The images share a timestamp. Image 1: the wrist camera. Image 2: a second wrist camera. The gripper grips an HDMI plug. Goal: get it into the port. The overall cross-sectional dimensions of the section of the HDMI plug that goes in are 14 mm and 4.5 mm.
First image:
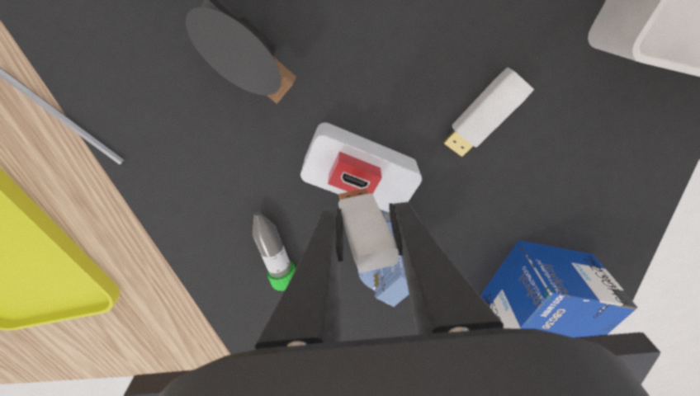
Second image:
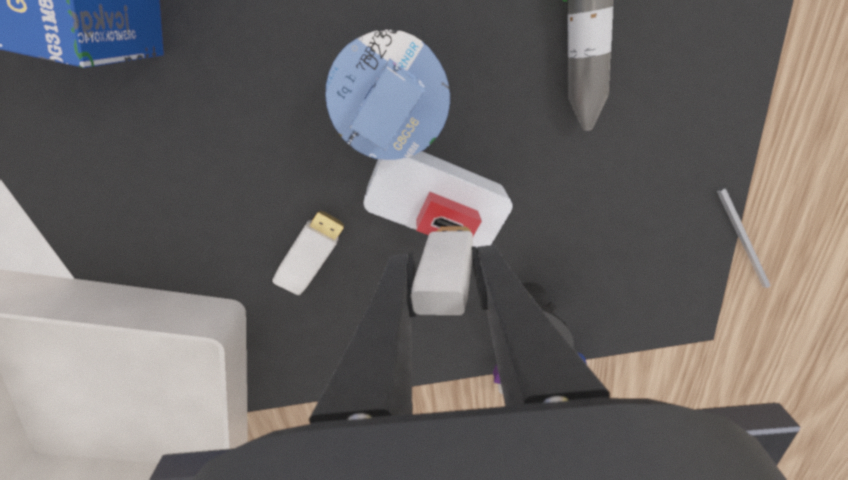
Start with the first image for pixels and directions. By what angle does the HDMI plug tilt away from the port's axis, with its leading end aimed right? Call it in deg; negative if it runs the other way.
-12
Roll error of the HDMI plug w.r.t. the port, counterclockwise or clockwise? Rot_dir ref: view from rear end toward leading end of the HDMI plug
Counterclockwise
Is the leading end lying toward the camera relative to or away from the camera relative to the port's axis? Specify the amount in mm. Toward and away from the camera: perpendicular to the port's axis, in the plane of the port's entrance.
Away, 2.1 mm
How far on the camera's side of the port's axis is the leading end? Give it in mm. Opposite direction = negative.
-2.1
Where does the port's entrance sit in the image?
(354, 181)
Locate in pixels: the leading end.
(352, 194)
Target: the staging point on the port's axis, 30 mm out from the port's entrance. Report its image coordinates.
(355, 216)
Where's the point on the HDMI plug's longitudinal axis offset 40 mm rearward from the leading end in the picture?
(373, 247)
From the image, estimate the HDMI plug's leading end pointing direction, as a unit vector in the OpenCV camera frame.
[-0.20, -0.55, 0.81]
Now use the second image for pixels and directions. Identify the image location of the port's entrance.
(449, 225)
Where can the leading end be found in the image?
(453, 231)
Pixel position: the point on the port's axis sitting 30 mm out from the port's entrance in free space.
(456, 262)
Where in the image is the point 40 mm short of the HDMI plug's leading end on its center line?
(441, 288)
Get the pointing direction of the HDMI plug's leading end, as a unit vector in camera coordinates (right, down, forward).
[0.17, -0.49, 0.86]
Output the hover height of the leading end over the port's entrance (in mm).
9.0 mm
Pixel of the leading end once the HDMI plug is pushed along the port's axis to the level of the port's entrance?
(451, 221)
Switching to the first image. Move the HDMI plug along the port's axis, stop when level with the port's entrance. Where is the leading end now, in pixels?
(352, 184)
